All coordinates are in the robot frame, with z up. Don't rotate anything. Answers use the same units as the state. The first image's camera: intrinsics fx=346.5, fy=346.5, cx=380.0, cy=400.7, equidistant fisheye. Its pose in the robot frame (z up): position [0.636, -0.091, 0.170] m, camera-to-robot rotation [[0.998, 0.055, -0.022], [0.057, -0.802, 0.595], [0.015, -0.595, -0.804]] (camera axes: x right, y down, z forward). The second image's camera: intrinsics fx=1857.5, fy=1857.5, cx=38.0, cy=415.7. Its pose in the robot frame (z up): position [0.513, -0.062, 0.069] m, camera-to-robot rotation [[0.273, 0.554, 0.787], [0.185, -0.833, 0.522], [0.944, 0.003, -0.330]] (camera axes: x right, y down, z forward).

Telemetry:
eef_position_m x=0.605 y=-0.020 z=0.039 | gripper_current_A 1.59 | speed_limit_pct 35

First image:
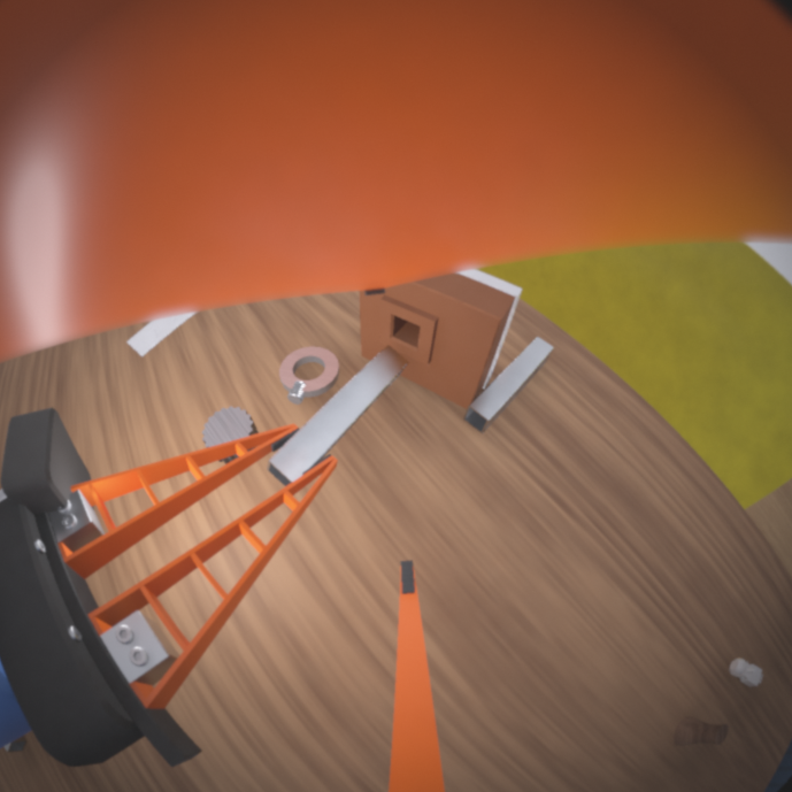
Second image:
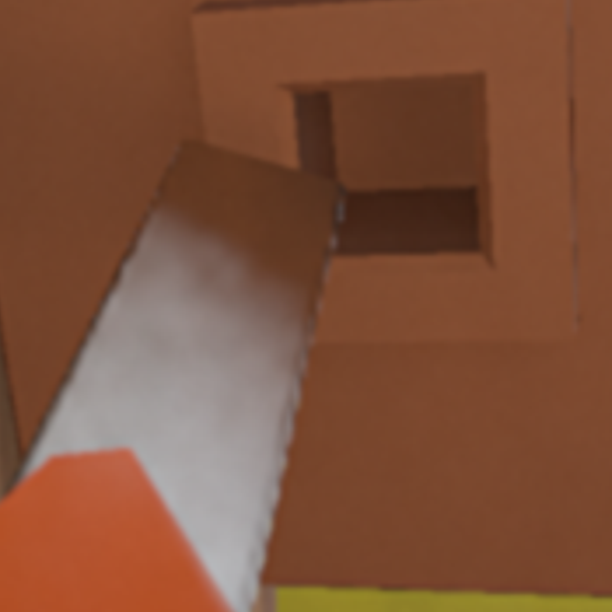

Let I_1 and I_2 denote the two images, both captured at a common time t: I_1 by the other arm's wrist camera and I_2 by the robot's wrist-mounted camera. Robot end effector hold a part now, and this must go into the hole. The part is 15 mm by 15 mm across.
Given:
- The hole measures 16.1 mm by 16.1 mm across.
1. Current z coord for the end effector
0.039 m
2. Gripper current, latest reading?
1.59 A
